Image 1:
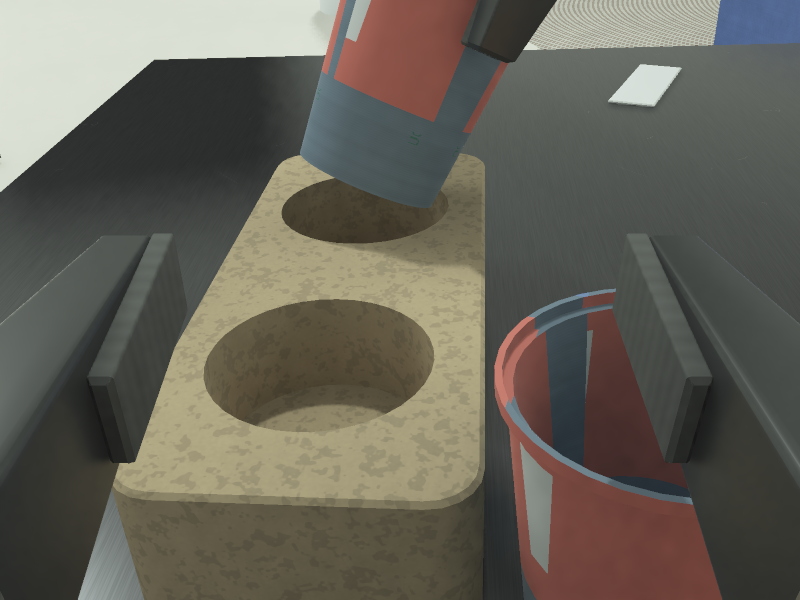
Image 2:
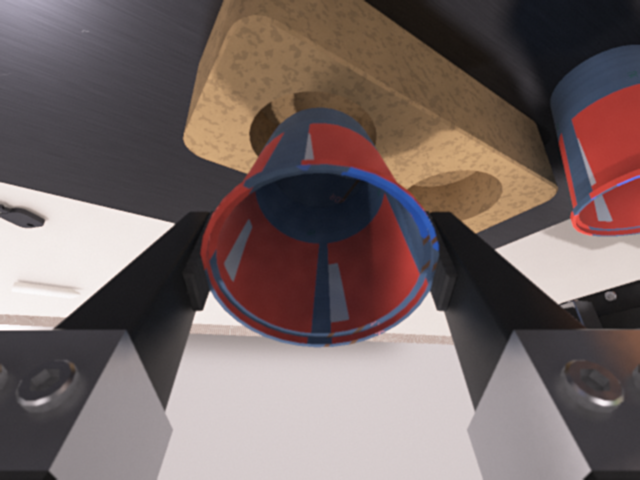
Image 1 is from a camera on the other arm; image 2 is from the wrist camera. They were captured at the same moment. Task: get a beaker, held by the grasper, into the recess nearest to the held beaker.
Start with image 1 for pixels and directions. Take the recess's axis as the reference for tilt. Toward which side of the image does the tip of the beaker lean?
Left
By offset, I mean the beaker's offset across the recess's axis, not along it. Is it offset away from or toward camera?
Toward
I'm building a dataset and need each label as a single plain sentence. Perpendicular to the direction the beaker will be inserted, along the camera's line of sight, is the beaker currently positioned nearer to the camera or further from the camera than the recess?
It is positioned nearer to the camera.
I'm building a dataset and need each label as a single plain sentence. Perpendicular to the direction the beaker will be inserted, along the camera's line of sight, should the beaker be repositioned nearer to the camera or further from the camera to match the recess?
It should be repositioned further from the camera.
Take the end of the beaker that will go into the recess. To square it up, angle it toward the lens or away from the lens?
Away from the lens
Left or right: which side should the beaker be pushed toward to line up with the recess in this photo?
left
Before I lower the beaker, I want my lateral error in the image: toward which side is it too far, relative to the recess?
The right.
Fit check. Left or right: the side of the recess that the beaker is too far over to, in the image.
Right
